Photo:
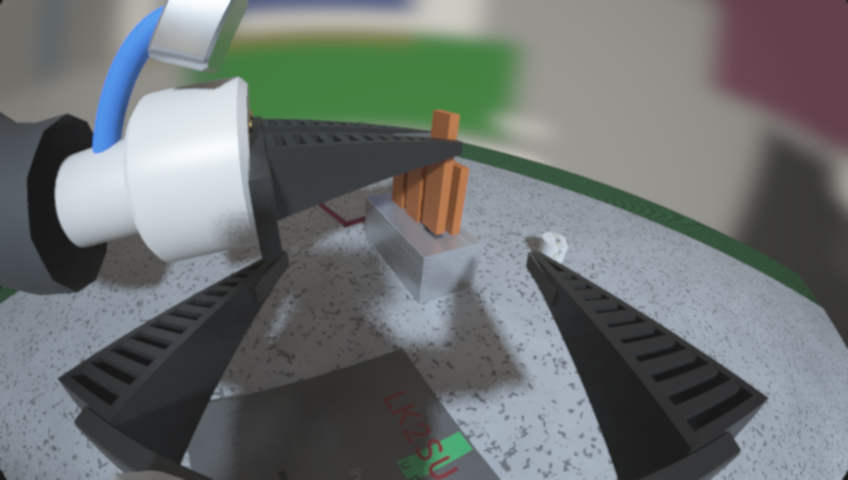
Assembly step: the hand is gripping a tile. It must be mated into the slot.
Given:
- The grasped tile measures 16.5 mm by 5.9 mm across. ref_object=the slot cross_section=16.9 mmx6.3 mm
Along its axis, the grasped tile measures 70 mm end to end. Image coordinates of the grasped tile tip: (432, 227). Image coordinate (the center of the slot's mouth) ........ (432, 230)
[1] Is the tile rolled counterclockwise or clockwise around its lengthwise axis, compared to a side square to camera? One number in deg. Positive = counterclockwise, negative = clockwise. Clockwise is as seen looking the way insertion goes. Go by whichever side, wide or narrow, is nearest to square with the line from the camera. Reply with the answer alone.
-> 35
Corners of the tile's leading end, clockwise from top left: (422, 222), (429, 221), (444, 233), (435, 235)
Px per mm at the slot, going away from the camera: 0.8
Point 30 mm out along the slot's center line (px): (437, 185)
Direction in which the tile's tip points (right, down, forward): [-0.09, 0.86, 0.50]
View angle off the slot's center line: 61°
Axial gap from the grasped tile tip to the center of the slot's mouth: 2 mm
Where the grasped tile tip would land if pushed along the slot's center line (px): (432, 231)
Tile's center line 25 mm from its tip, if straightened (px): (437, 190)
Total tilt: 0°
